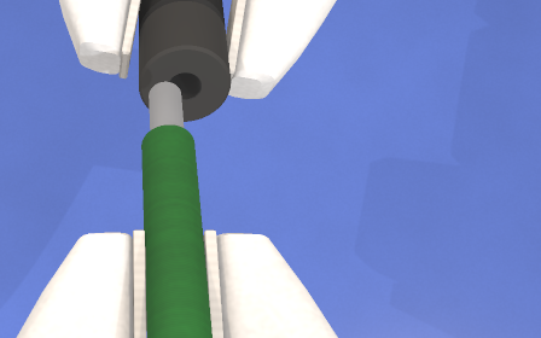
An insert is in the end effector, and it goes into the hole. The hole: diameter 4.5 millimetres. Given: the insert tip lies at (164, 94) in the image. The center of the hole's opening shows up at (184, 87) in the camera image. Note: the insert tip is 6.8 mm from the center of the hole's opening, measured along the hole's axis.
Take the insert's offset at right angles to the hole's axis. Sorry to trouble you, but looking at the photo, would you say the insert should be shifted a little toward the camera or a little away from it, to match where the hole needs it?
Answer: away
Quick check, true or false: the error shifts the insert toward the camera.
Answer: True
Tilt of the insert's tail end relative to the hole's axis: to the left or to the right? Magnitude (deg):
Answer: Right, 1 degree
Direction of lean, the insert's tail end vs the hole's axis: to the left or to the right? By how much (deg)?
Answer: Right, 1 degree
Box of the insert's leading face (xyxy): [148, 81, 181, 107]
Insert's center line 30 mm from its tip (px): (175, 270)
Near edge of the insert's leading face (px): (164, 81)
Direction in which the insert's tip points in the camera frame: [0.00, -0.78, 0.63]
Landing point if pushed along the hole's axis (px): (164, 62)
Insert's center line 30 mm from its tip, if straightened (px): (169, 271)
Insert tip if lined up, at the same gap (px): (186, 118)
